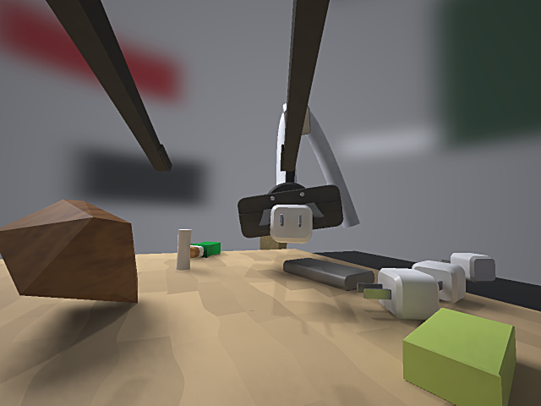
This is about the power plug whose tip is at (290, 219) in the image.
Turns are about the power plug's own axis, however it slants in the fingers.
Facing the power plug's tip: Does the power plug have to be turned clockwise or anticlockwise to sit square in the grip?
anticlockwise

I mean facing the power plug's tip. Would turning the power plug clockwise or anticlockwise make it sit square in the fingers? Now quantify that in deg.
anticlockwise, 10°
